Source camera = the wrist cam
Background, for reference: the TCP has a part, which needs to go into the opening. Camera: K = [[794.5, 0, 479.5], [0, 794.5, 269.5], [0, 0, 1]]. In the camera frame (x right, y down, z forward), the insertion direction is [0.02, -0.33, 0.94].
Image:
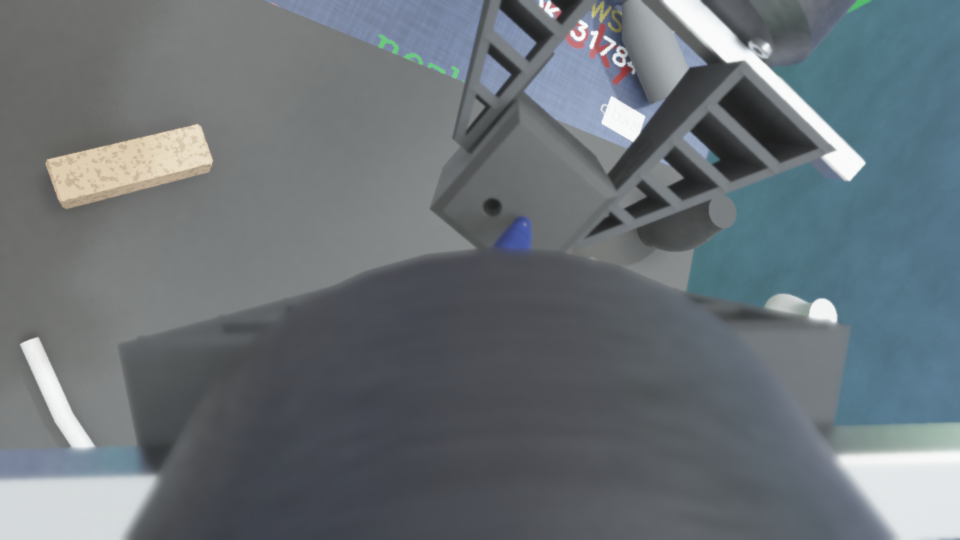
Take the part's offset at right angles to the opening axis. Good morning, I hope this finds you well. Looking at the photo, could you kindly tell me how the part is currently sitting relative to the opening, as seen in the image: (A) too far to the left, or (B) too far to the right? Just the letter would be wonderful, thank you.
B
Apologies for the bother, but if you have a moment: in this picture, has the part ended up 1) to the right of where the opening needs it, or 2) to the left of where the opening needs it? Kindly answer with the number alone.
1
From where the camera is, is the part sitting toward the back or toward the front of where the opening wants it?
back
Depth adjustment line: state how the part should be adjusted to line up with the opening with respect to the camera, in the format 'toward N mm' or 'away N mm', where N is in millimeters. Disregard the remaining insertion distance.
toward 3.1 mm
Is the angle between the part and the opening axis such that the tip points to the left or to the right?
Right
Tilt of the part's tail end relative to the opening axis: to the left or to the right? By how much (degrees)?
Left, 10 degrees
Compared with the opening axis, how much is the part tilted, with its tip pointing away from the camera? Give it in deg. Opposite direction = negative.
-3
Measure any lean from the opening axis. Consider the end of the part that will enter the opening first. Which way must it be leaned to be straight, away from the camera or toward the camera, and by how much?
Away from the camera, 3°
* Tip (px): (522, 224)
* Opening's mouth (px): (492, 207)
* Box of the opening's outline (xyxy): [482, 198, 501, 216]
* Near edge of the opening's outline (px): (491, 198)
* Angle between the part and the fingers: 13 degrees
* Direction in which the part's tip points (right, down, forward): [0.20, -0.38, 0.90]
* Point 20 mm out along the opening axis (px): (491, 236)
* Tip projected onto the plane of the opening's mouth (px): (521, 221)
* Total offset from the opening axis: 6.7 mm
